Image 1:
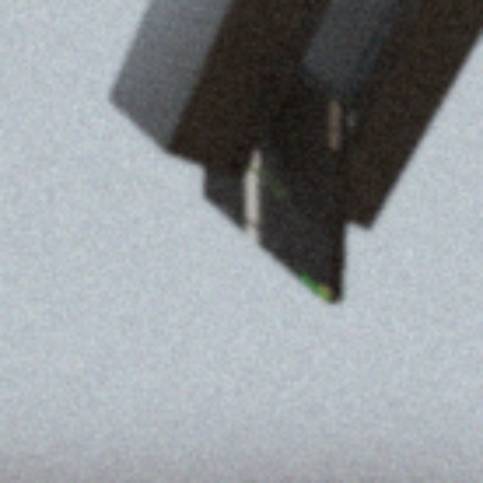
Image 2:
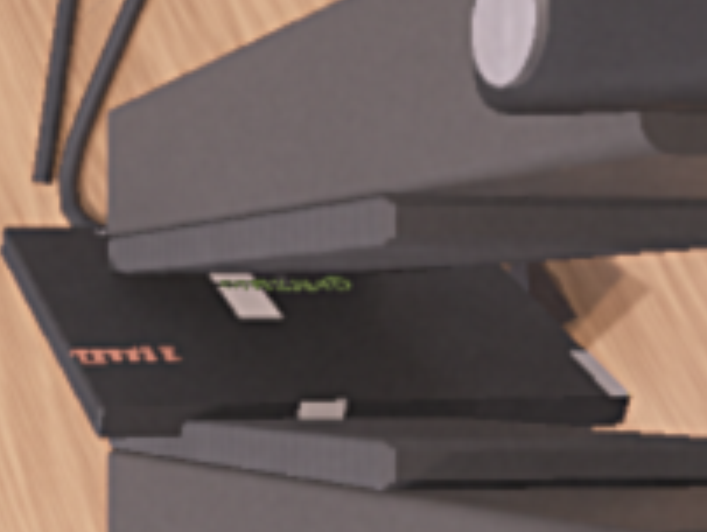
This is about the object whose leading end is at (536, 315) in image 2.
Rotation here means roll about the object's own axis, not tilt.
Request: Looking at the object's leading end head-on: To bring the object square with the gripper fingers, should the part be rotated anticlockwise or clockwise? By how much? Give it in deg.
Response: 28 degrees clockwise
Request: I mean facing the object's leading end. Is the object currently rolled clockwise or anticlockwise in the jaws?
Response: anticlockwise
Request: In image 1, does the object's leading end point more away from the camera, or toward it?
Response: toward
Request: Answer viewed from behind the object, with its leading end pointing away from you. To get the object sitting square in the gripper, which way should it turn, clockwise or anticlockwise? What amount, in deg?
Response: 28 degrees anticlockwise
